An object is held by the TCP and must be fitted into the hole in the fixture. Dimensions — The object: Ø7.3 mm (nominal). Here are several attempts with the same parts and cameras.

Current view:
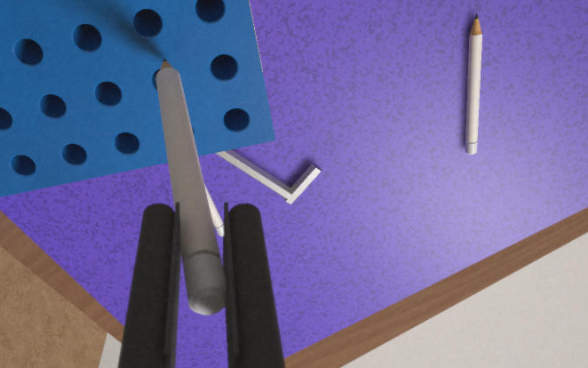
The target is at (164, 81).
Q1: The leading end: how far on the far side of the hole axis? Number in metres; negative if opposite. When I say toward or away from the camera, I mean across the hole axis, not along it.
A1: -0.0074

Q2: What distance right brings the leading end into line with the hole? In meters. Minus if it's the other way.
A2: 0.0011

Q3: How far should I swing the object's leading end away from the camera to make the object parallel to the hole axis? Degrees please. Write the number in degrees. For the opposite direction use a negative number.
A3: 3
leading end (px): (164, 59)
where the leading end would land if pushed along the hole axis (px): (164, 59)

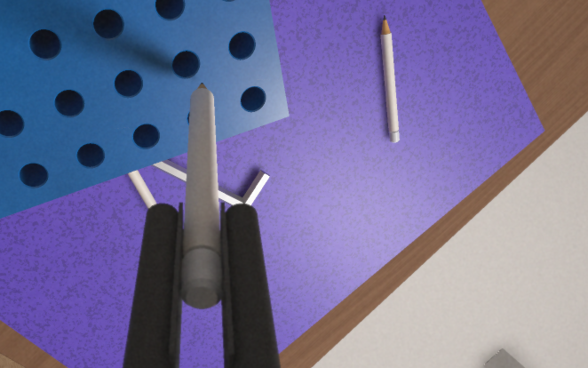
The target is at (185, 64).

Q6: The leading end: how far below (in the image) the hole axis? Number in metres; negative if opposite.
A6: 0.0062

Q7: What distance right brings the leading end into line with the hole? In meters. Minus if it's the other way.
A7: -0.0049

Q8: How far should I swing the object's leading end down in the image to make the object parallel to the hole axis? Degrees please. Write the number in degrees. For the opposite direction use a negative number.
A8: 3
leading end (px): (202, 83)
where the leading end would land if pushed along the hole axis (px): (200, 81)

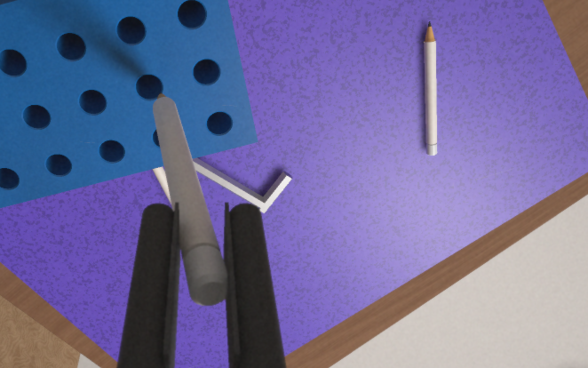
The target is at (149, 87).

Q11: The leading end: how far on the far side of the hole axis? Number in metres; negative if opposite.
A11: 0.0012

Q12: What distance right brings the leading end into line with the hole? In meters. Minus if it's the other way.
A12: -0.0038

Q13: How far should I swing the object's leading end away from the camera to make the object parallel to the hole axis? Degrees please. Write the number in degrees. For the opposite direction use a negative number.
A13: -2
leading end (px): (160, 93)
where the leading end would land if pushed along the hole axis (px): (160, 90)

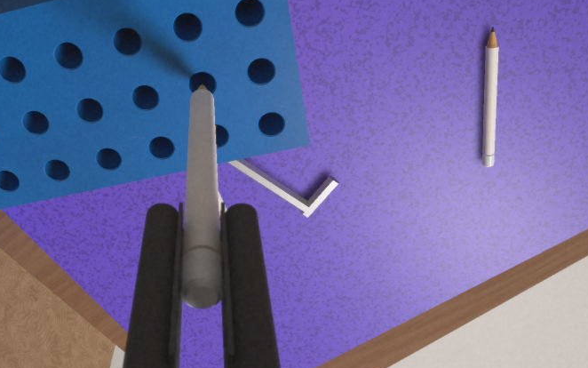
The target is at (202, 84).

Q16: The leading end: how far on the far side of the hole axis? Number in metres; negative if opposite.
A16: -0.0002

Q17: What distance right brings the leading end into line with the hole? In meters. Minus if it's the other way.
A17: 0.0000

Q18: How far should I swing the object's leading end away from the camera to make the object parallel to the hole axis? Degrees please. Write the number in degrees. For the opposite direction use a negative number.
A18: 0
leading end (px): (202, 84)
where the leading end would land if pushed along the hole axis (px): (202, 84)

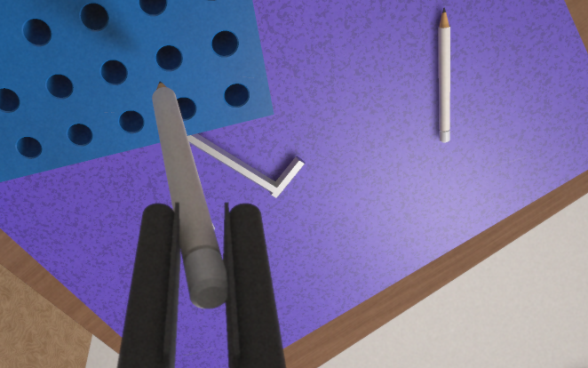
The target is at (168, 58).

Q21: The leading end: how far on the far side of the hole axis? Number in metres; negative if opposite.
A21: 0.0041

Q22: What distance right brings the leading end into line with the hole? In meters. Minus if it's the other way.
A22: 0.0030

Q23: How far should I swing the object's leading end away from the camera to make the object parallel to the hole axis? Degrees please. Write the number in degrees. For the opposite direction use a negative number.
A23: 0
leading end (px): (160, 82)
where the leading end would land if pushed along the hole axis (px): (160, 69)
